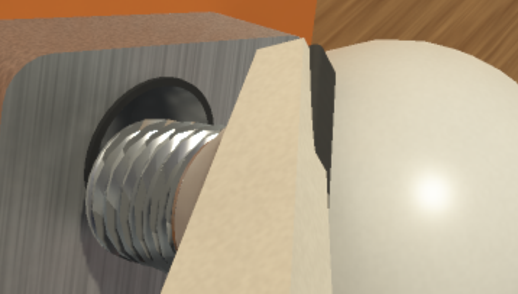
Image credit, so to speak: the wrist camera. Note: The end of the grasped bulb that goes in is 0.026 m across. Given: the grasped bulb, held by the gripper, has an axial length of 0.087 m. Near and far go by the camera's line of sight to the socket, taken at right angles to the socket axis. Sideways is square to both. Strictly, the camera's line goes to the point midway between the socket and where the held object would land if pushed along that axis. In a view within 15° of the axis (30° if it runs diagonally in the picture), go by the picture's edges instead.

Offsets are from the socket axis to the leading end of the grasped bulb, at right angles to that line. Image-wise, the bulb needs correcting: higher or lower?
Higher

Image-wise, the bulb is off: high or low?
Low

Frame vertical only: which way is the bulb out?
Toward the bottom

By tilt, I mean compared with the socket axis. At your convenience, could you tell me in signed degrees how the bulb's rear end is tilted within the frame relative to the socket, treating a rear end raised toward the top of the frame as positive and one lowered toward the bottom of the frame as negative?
+9°

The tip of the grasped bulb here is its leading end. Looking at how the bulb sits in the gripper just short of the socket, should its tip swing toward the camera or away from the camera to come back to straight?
Its tip should swing 7° toward the camera.

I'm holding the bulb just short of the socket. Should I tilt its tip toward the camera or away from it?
Toward the camera.

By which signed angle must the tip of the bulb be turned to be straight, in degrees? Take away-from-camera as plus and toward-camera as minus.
-7°

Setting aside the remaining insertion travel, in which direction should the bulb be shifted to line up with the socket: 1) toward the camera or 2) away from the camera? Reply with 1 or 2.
2

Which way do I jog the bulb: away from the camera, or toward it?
away

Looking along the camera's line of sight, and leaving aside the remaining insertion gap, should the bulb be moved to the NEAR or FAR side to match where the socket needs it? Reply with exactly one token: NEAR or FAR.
FAR
